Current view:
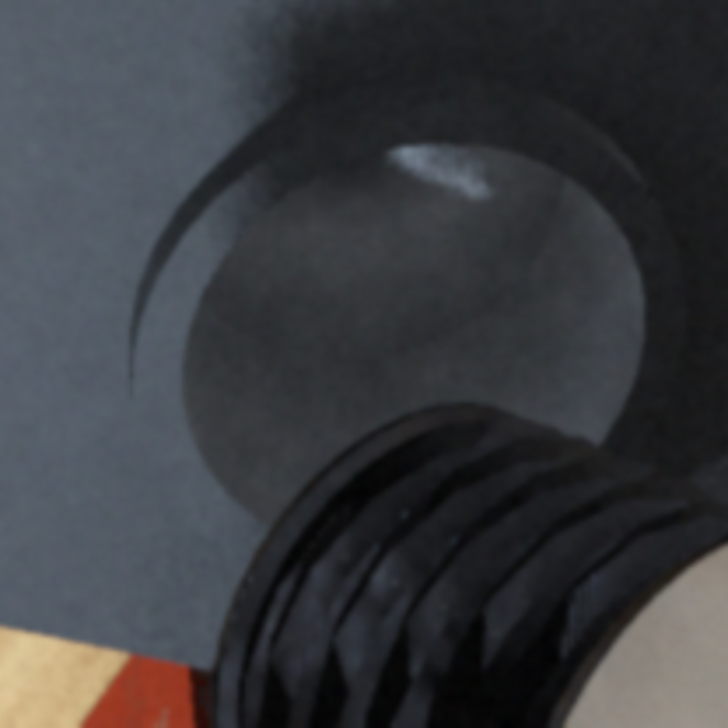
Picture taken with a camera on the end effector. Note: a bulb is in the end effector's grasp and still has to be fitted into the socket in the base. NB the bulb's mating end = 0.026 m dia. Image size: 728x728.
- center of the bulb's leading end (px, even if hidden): [398, 613]
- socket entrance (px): [422, 351]
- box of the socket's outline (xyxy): [182, 144, 643, 551]
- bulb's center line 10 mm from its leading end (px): [512, 673]
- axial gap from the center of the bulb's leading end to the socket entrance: 9 mm
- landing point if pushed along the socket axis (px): [378, 529]
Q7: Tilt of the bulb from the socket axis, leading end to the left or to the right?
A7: left
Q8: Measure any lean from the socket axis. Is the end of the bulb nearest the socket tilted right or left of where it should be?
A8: left
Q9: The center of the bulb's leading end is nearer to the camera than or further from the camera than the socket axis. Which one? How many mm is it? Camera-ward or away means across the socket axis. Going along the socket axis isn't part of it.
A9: 11 mm further
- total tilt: 30 deg
